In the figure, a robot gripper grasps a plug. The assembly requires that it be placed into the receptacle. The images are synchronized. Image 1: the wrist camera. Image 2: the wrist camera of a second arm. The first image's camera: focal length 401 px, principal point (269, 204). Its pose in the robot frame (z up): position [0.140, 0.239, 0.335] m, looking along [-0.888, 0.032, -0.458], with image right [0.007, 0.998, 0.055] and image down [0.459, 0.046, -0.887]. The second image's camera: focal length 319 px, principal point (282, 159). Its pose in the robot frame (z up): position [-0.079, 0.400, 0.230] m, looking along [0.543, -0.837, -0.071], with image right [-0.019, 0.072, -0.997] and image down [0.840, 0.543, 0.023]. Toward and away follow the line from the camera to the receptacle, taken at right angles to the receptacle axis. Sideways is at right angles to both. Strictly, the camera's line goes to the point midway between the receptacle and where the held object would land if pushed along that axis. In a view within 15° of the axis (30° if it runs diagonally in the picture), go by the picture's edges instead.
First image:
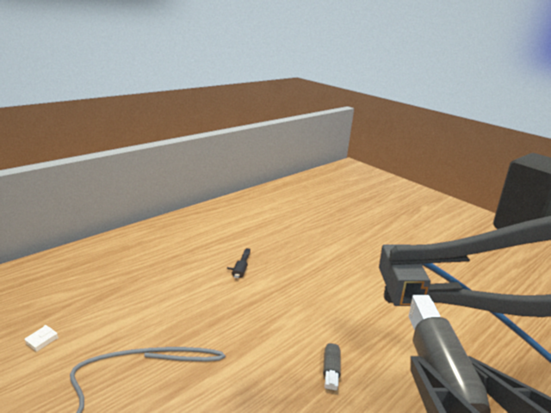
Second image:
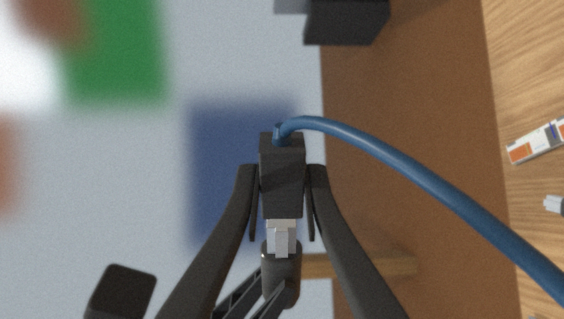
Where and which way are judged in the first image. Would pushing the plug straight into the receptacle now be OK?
Yes. It's lined up and straight, so push it straight in.
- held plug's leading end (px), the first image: (418, 305)
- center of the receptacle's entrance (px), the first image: (411, 293)
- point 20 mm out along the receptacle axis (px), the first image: (427, 326)
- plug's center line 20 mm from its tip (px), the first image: (435, 342)
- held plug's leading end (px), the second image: (281, 221)
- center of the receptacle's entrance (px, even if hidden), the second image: (281, 205)
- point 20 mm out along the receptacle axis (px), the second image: (281, 242)
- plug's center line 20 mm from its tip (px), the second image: (281, 255)
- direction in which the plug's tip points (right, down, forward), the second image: [0.00, -0.84, -0.55]
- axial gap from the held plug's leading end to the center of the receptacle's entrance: 8 mm
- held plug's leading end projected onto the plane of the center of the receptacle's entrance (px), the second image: (281, 205)
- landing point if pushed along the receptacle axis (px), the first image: (412, 292)
